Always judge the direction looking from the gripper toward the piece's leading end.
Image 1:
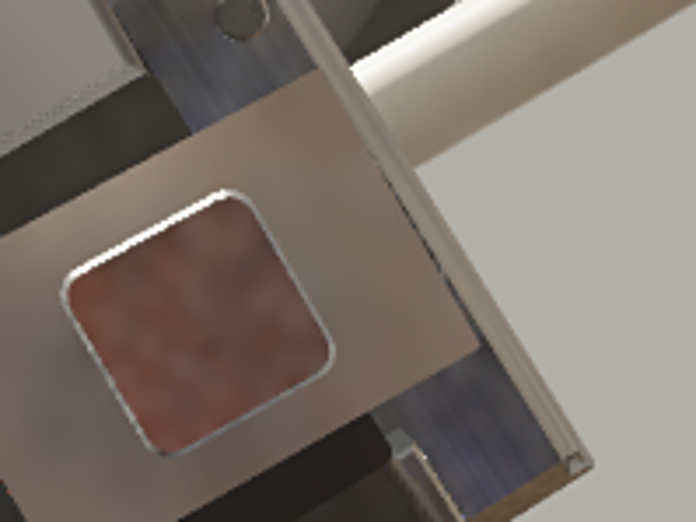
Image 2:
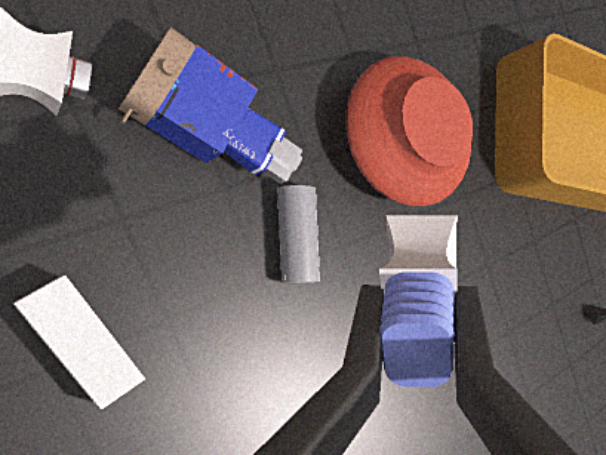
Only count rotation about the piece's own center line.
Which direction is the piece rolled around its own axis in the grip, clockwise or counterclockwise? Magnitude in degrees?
Counterclockwise, 2°

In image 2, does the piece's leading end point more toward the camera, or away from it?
Away
